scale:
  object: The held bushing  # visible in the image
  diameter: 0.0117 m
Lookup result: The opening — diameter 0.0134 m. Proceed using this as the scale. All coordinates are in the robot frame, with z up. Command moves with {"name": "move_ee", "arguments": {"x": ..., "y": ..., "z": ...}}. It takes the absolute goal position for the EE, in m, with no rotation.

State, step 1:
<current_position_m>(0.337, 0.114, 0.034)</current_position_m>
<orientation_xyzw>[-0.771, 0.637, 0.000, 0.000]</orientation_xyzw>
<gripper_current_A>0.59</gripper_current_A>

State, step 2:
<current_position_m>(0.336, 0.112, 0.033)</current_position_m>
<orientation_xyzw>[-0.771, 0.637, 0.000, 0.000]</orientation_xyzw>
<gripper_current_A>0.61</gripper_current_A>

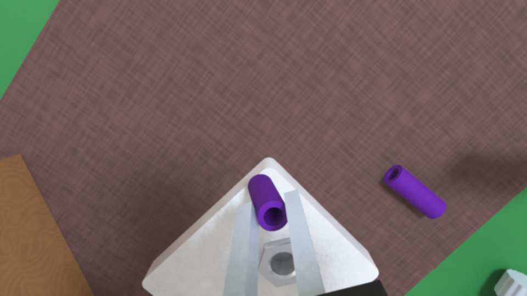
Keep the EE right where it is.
{"name": "move_ee", "arguments": {"x": 0.336, "y": 0.112, "z": 0.033}}
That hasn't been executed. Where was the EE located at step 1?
(0.337, 0.114, 0.034)
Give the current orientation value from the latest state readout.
[-0.771, 0.637, 0.000, 0.000]
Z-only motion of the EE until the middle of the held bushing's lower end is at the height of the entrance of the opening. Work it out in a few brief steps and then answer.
Now at (0.336, 0.112, 0.033)
Move by (0.000, 0.000, -0.001)
x: 0.336 + 0.000 = 0.336
y: 0.112 + 0.000 = 0.112
z: 0.033 - 0.001 = 0.032
Answer: {"name": "move_ee", "arguments": {"x": 0.336, "y": 0.112, "z": 0.032}}
